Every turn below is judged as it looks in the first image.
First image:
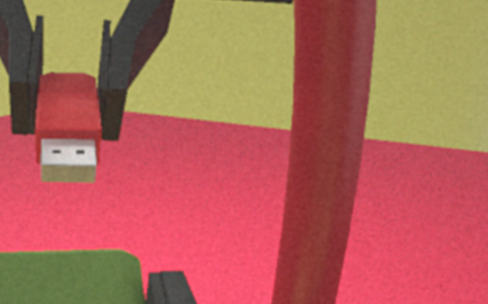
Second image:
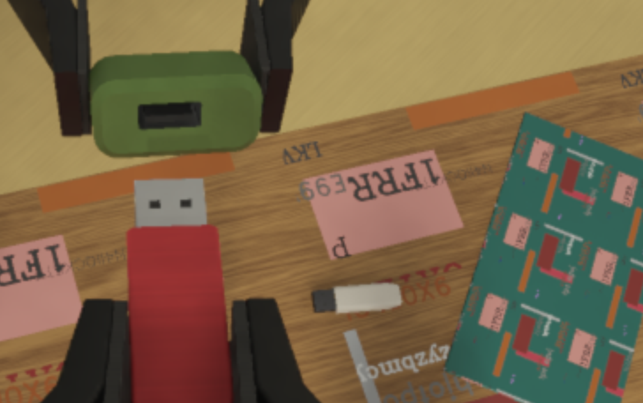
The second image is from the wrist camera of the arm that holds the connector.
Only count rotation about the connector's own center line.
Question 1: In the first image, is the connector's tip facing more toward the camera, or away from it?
Toward
